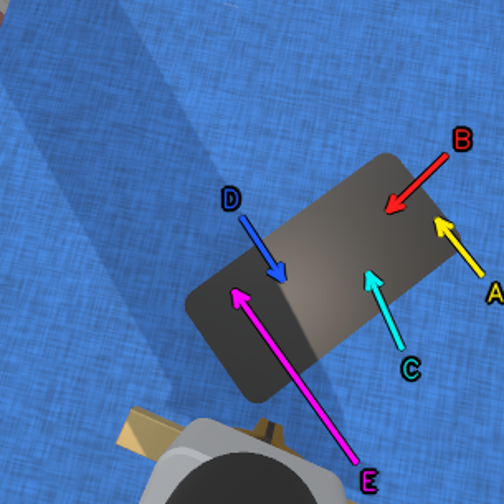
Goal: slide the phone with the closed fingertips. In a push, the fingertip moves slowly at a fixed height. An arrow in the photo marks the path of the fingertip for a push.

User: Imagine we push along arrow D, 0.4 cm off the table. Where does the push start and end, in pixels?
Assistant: From (242, 217) to (282, 279)

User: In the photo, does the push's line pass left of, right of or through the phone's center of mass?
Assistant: Left of it

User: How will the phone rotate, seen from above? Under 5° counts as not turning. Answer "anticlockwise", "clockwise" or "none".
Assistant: anticlockwise
